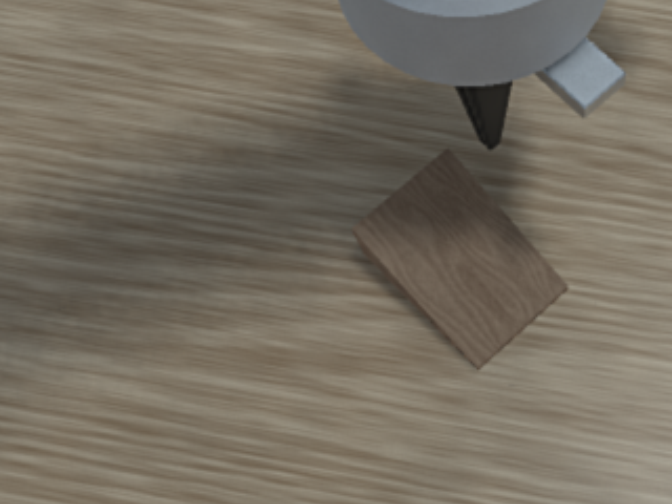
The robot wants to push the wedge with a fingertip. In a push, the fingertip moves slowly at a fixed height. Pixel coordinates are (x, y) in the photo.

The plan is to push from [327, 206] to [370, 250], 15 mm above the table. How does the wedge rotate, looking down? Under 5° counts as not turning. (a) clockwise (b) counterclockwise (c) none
b
